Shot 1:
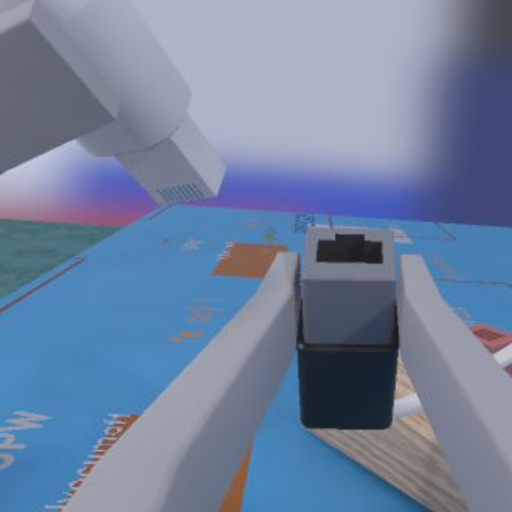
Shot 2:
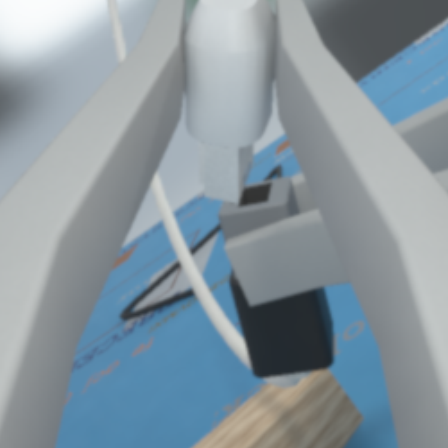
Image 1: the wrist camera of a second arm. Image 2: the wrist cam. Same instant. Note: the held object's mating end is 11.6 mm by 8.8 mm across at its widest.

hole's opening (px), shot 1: [349, 251]
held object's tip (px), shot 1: [193, 186]
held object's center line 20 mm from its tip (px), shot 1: [119, 95]
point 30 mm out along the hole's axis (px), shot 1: [352, 94]
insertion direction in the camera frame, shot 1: [-0.02, 0.79, 0.61]
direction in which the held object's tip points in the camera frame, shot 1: [0.32, 0.54, 0.78]
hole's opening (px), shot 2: [255, 194]
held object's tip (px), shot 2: [229, 181]
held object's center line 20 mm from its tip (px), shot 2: [230, 97]
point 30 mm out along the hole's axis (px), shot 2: [224, 74]
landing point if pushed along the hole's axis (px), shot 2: [246, 244]
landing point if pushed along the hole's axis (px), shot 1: [204, 251]
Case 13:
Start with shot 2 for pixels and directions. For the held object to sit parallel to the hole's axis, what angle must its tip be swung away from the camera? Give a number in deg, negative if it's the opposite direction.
-23.8
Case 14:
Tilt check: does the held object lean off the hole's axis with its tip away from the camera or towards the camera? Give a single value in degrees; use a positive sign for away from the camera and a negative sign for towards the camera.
23.8
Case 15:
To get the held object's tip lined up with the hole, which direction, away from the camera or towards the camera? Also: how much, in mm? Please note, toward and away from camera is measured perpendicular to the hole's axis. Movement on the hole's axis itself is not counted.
26.6 mm away
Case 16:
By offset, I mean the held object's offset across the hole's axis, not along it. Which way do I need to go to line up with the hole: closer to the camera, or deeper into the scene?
Deeper into the scene.
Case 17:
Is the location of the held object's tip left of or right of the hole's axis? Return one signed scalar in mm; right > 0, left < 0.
-4.7
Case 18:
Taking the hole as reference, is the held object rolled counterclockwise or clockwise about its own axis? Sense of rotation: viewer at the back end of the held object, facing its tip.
clockwise
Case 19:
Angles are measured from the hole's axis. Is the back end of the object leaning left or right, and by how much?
Right, 11.9°
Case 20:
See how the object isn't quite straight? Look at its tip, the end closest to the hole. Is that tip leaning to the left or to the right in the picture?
Left
